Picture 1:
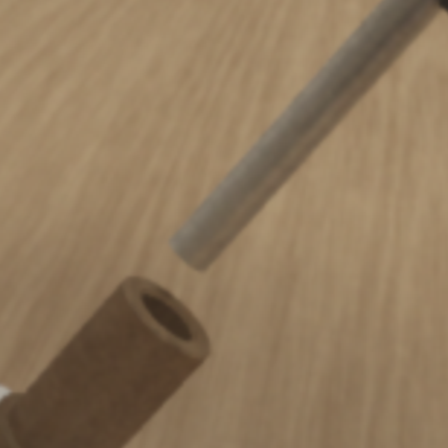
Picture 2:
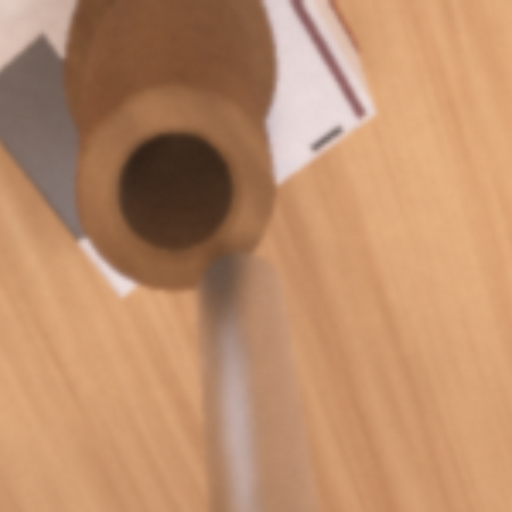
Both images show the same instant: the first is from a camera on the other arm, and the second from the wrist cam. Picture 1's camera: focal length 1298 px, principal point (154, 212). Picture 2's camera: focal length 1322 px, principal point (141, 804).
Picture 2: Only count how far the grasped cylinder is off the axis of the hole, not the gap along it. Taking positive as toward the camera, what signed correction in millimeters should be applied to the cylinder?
+5.7 mm
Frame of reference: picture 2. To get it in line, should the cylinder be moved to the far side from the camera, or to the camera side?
To the camera side, 5.7 mm.
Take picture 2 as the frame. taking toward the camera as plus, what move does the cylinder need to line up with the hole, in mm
+5.7 mm
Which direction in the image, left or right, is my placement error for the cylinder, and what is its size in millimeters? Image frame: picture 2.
Right, 4.4 mm
